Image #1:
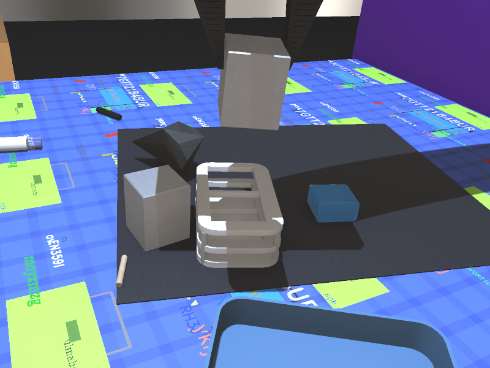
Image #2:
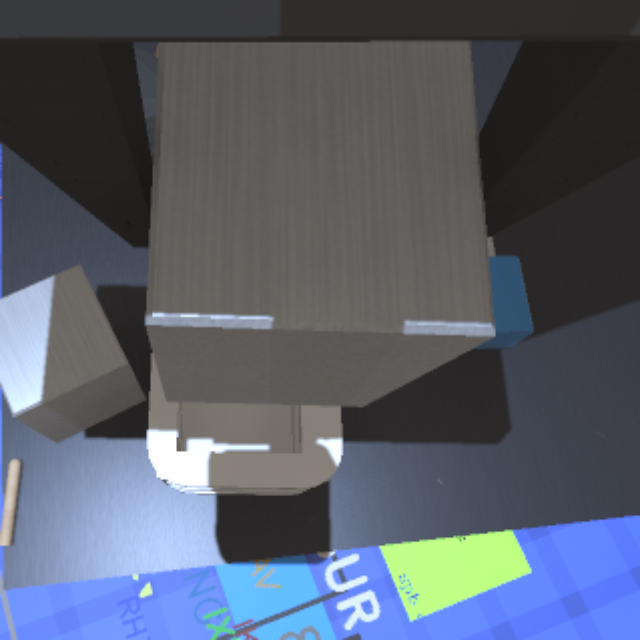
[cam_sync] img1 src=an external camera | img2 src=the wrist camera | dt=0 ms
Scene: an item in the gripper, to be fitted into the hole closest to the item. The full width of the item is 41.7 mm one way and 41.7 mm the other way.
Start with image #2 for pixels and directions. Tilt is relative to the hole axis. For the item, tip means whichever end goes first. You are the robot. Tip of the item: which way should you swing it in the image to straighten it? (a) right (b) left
a
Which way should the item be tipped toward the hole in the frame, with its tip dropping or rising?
dropping
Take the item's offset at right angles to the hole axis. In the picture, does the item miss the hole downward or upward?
It misses downward in the picture.
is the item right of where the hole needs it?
yes
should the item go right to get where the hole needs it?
no
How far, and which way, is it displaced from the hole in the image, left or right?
1.7 mm right
